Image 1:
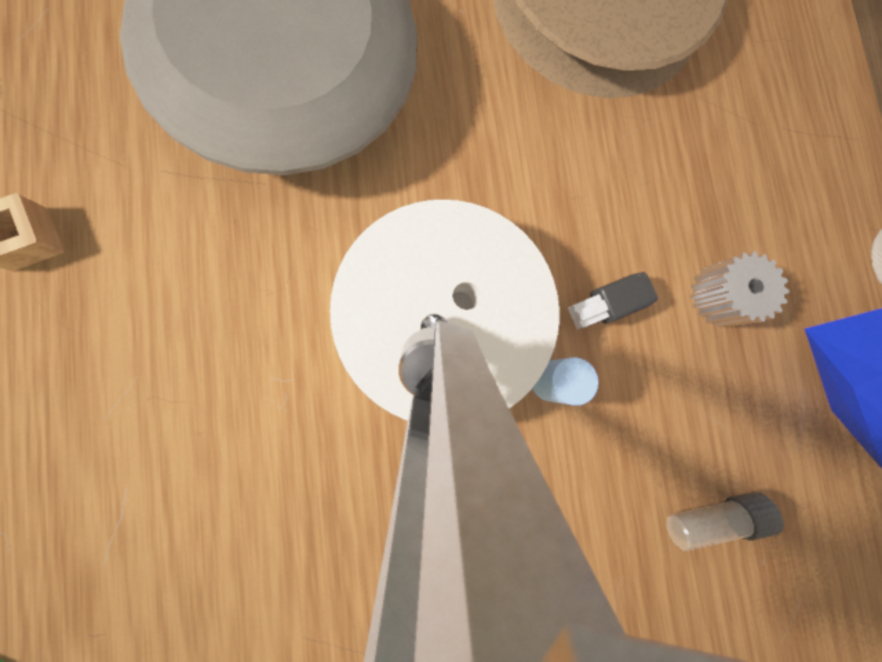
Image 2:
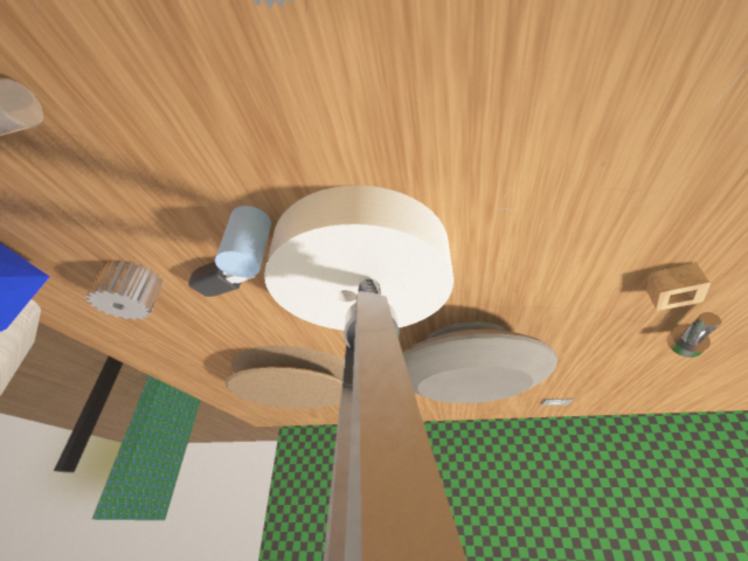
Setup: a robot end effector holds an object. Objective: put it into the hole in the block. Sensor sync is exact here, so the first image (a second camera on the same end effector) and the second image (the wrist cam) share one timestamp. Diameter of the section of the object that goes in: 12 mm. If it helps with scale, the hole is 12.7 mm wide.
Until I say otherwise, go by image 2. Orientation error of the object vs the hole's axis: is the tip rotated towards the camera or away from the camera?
Away
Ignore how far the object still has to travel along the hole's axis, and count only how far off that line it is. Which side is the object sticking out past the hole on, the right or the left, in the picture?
right
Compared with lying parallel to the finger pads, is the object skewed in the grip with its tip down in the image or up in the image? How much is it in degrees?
Hard to tell from this view: probably between 16° up and 29° down. A closer look or another angle would help.
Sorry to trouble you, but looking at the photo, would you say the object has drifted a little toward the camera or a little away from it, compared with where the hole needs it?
toward
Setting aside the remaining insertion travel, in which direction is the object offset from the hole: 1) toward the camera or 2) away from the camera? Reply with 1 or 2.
1
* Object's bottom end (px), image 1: [434, 325]
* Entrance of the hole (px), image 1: [466, 295]
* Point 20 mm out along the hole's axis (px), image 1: [474, 285]
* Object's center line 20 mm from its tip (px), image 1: [433, 345]
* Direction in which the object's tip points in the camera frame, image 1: [0.00, -0.37, 0.93]
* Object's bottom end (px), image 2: [369, 288]
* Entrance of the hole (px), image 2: [345, 296]
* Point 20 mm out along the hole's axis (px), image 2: [343, 328]
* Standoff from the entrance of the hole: 5 mm
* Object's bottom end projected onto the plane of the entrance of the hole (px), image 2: [369, 281]
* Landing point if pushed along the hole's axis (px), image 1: [433, 327]
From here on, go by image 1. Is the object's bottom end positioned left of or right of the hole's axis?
Left
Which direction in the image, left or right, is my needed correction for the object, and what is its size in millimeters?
Right, 14 mm
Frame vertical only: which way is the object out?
Toward the bottom
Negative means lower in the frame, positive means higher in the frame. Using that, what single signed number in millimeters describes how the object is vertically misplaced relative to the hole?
-14 mm
